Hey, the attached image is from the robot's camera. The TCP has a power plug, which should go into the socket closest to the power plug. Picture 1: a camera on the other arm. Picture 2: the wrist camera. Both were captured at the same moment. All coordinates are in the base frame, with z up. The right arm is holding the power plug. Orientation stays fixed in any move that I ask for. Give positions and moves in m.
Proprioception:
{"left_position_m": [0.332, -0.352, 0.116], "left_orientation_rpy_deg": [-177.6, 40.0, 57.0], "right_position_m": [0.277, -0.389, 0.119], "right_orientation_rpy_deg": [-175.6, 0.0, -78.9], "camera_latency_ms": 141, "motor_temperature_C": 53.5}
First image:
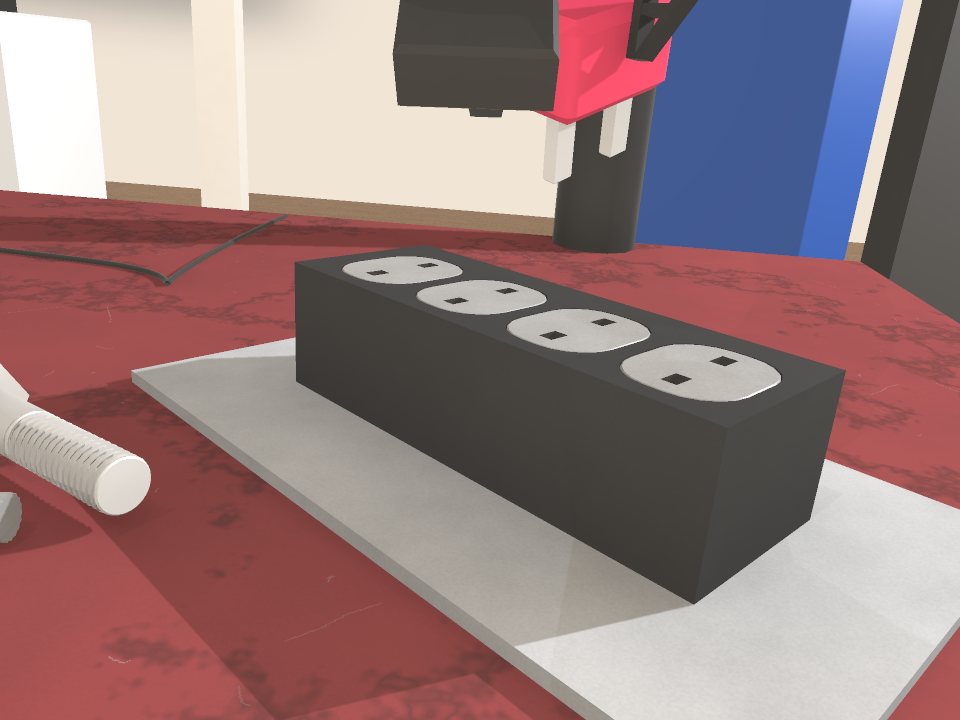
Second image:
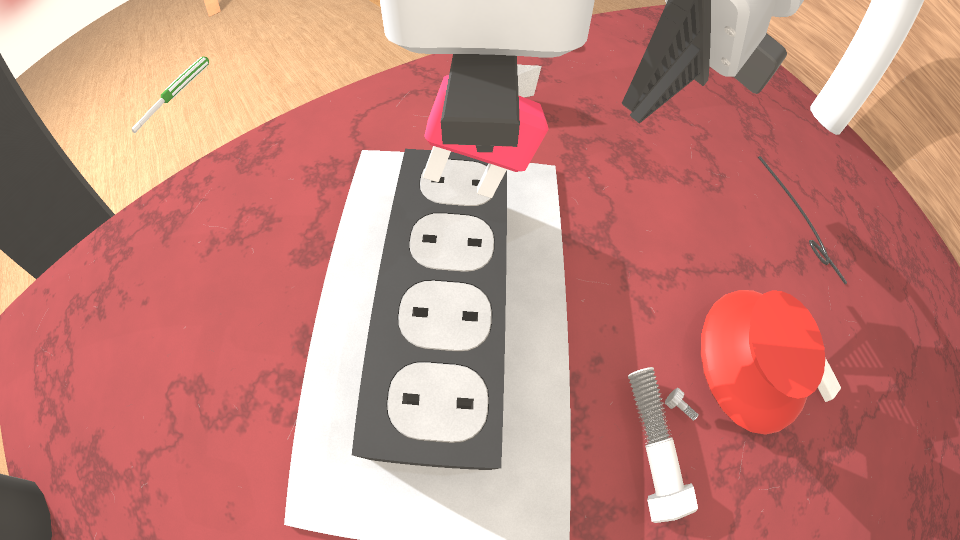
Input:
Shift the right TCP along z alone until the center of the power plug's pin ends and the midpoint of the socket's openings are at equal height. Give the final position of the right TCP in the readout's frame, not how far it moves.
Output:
[0.277, -0.389, 0.075]
